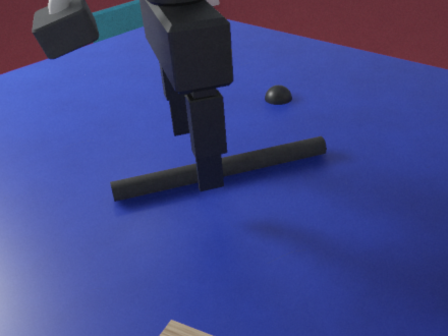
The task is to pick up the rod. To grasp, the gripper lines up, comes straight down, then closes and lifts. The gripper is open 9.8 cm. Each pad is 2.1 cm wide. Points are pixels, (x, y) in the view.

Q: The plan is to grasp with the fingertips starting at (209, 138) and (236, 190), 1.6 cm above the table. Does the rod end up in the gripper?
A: No.
